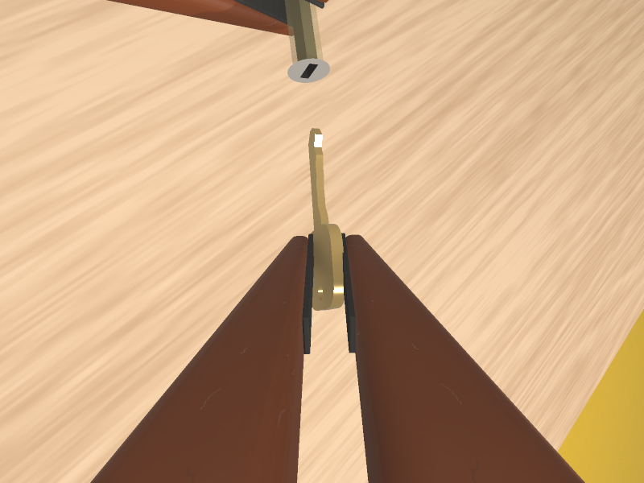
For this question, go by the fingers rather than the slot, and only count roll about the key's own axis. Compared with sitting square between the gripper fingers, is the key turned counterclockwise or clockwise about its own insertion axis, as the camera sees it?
Clockwise
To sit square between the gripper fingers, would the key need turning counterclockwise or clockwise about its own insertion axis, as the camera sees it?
Counterclockwise
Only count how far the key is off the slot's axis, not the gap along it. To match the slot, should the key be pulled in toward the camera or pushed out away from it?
Pushed out
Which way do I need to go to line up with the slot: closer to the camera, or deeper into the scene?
Deeper into the scene.
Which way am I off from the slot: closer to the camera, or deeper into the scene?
Closer to the camera.
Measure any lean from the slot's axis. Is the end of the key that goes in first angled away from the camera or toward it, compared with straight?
away
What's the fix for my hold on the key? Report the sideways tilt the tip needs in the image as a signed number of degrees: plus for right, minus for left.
-3.5°
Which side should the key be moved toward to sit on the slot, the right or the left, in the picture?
right
